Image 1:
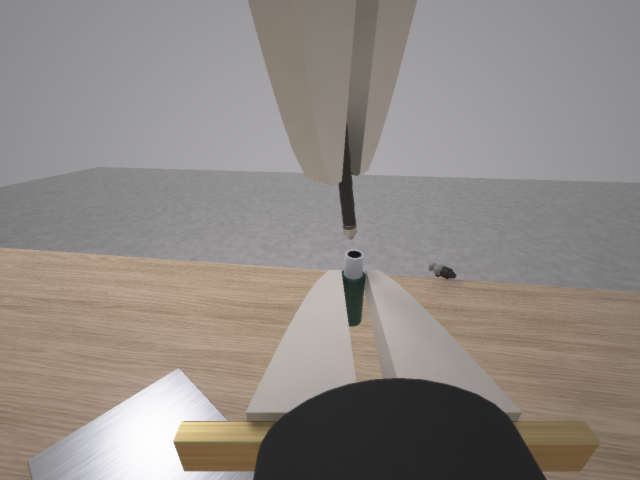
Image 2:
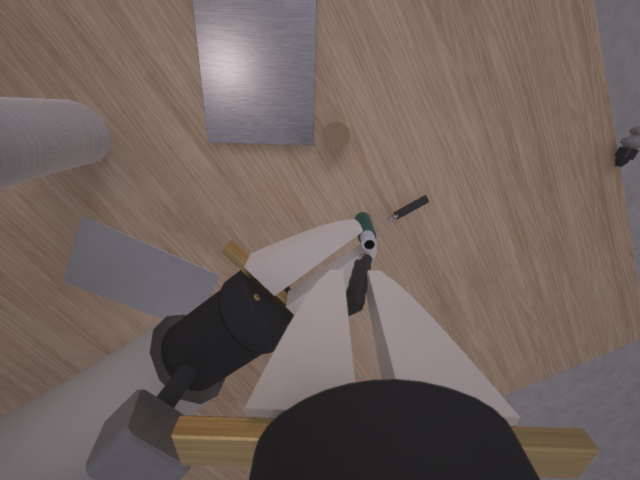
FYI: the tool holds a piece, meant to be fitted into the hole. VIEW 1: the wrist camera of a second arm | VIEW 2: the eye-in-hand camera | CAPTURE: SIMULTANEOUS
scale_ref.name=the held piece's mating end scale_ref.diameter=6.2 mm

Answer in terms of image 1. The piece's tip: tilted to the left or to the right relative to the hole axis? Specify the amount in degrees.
right, 7°
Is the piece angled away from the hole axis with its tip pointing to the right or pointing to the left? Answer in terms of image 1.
right
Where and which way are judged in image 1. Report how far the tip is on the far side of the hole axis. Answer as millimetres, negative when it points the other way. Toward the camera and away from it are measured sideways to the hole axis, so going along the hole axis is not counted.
-3.3
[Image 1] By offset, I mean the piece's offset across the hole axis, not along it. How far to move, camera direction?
3.3 mm away from the camera.
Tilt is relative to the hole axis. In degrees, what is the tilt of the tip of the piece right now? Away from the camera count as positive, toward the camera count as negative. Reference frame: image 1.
+11°
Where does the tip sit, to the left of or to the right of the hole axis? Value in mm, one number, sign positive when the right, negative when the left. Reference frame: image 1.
-2.2
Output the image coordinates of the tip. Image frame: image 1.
(350, 237)
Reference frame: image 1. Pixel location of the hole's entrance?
(354, 254)
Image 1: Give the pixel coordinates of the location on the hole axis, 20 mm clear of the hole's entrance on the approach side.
(356, 217)
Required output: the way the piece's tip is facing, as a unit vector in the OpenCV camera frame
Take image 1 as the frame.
[0.15, 0.78, 0.61]
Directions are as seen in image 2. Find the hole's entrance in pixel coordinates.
(369, 244)
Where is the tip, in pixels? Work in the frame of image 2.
(365, 252)
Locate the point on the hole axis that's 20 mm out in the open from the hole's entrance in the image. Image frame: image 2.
(373, 260)
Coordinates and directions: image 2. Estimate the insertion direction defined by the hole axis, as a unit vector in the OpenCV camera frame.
[0.02, -0.45, 0.89]
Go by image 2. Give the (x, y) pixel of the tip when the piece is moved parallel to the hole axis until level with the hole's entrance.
(363, 244)
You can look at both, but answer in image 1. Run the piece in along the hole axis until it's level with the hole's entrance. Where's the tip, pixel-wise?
(349, 257)
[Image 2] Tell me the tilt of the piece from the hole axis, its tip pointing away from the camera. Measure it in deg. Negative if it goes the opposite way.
4
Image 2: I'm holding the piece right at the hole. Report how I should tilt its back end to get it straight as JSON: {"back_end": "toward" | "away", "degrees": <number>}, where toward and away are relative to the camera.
{"back_end": "away", "degrees": 4}
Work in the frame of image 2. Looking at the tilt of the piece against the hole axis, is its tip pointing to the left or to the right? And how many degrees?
right, 12°
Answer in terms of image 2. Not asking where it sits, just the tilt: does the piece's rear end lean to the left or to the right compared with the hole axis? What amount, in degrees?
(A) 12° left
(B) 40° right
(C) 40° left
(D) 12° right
A
